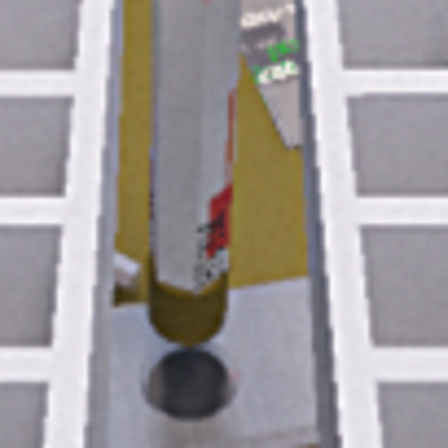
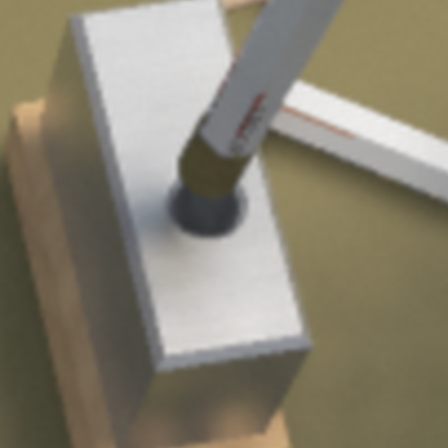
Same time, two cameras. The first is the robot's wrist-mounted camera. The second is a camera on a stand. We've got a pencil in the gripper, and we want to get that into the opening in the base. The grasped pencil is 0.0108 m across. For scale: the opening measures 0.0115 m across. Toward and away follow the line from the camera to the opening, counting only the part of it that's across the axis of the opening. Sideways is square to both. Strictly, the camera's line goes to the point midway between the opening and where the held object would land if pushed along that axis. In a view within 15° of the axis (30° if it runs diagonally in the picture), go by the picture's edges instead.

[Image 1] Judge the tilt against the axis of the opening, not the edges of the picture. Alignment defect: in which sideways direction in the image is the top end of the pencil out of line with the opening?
Right
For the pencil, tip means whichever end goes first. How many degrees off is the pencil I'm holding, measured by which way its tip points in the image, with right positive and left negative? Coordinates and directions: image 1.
-2°
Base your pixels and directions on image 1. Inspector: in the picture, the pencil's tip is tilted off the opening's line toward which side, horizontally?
Left
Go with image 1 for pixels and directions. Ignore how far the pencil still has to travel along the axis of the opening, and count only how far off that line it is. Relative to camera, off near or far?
Far
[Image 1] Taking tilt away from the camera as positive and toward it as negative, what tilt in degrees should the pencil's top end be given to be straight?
+5°
